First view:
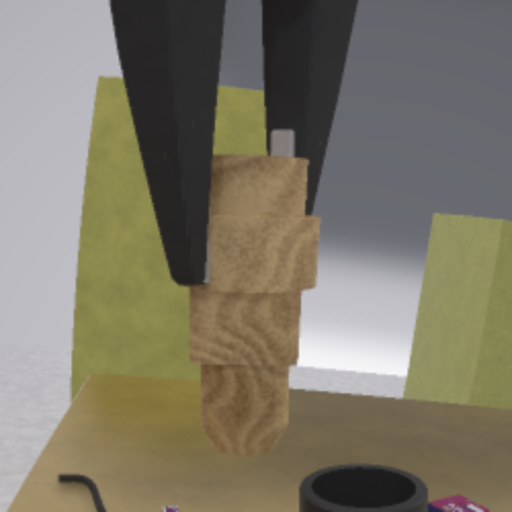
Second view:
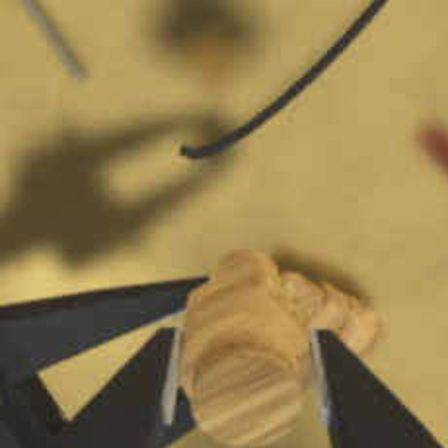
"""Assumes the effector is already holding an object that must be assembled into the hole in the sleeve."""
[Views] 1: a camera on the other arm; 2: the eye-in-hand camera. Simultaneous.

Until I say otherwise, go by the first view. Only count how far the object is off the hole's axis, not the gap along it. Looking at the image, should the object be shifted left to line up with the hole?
No
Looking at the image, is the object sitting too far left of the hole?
Yes
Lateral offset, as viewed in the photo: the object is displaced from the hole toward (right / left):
Left
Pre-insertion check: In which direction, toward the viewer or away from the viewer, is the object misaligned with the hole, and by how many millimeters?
Away from the viewer, 20.0 mm
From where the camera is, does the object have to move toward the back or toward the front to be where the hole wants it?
front
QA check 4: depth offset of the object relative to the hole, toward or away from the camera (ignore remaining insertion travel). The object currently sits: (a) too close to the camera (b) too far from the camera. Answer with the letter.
b
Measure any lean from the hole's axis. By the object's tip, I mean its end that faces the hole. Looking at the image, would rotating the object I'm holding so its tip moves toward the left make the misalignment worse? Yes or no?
Yes
